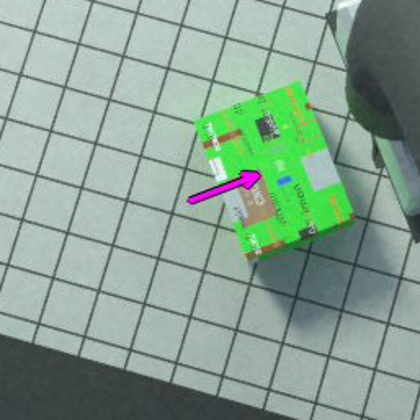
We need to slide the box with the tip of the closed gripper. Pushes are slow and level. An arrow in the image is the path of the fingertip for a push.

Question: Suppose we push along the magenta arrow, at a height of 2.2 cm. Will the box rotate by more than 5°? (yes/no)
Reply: no
